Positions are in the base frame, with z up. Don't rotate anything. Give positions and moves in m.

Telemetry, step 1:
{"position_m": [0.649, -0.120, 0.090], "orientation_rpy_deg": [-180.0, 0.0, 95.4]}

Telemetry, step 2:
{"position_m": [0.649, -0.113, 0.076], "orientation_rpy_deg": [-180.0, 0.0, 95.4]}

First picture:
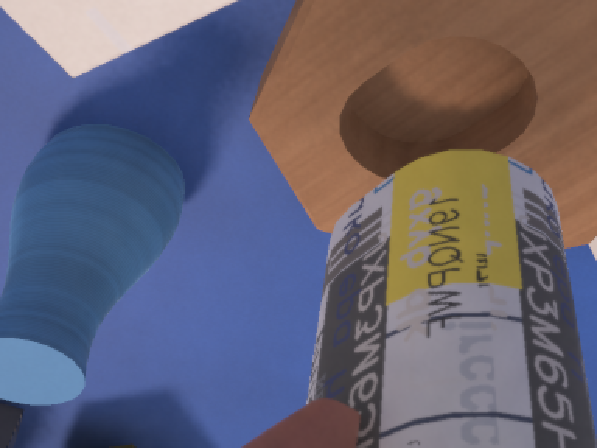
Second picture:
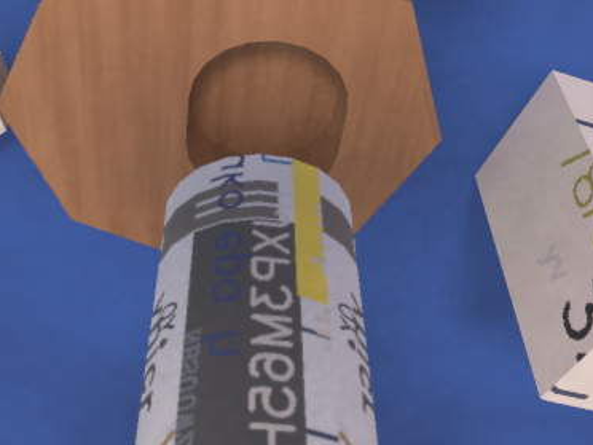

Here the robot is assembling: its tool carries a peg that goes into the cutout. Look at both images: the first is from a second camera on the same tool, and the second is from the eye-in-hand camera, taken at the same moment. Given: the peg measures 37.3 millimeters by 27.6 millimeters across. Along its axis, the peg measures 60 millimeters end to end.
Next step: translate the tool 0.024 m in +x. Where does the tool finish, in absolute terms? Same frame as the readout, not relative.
[0.673, -0.113, 0.076]

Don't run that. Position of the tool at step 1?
[0.649, -0.120, 0.090]

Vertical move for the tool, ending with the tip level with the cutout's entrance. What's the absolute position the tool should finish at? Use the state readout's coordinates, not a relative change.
[0.649, -0.113, 0.050]
